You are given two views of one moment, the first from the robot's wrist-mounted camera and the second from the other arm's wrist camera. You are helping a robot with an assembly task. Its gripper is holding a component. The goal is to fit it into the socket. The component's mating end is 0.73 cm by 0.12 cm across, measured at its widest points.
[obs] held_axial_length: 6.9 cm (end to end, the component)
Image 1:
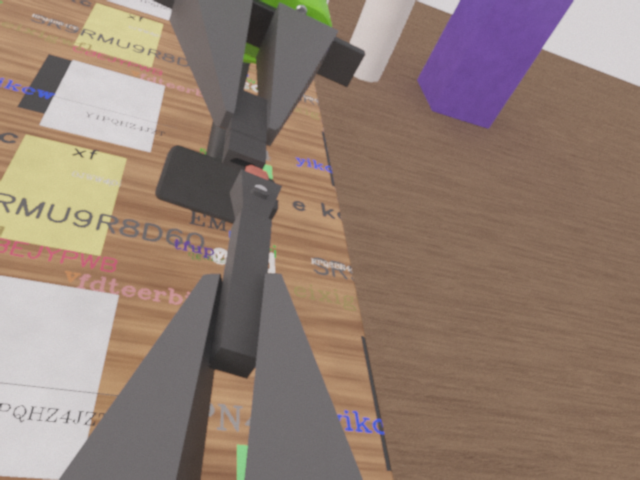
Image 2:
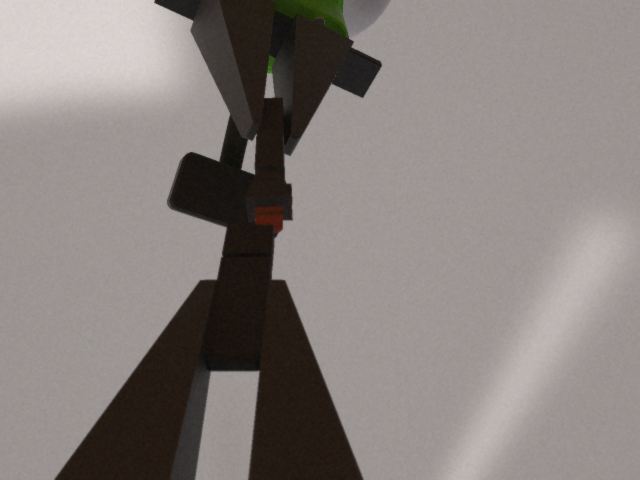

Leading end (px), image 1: (258, 169)
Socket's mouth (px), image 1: (244, 163)
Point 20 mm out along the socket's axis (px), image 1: (240, 205)
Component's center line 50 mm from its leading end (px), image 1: (243, 292)
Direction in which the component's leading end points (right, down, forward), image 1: [-0.01, -0.65, 0.76]
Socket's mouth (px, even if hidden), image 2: (251, 233)
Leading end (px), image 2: (268, 231)
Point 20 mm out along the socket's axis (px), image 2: (257, 188)
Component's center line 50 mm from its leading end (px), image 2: (270, 134)
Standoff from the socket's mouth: 1 mm
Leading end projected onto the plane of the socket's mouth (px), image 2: (268, 234)
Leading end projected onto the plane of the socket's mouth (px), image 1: (258, 168)
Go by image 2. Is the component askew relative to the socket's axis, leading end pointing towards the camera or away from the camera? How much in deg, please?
0°
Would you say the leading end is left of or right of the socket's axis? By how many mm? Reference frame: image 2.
Right, 4 mm
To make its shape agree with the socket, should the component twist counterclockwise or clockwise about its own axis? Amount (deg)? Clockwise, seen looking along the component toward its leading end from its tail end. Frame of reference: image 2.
Counterclockwise, 1°
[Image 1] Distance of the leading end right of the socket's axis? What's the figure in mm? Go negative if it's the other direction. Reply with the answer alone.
4
